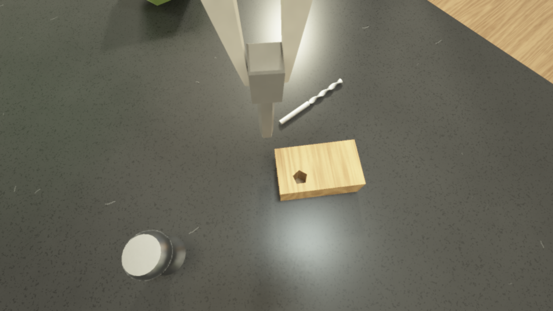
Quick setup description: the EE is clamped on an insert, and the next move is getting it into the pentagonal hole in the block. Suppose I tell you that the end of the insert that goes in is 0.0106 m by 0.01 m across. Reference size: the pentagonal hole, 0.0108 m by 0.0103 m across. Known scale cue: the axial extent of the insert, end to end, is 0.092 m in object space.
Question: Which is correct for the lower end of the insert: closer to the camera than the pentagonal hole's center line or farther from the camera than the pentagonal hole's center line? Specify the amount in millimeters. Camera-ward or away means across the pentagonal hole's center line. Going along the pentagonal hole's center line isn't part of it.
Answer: 34.4 mm farther

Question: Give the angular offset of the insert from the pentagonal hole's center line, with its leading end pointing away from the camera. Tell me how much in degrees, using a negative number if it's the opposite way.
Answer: 7

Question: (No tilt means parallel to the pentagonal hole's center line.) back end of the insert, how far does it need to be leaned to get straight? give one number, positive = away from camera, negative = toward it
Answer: +7°

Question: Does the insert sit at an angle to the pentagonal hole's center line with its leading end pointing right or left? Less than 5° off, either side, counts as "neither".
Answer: neither

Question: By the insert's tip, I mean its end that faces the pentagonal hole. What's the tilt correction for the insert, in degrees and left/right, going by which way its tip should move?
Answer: 3° right

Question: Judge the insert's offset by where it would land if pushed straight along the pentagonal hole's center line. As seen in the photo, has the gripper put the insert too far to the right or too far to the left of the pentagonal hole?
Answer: It has put it too far to the left.

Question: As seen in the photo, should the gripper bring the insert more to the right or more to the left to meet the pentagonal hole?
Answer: It should bring it more to the right.

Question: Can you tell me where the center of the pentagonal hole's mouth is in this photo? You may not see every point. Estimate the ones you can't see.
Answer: (300, 177)

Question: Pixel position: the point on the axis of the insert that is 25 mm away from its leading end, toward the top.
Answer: (266, 119)

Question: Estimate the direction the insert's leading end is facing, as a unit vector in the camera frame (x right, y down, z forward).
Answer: [-0.03, 0.26, 0.96]

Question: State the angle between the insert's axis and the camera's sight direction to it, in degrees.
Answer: 20

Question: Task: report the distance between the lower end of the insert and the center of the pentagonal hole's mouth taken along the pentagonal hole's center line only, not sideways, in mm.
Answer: 4.6

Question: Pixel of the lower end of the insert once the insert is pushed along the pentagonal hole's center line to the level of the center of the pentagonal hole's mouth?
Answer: (266, 135)

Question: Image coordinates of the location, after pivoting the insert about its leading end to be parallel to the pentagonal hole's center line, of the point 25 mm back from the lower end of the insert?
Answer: (264, 115)
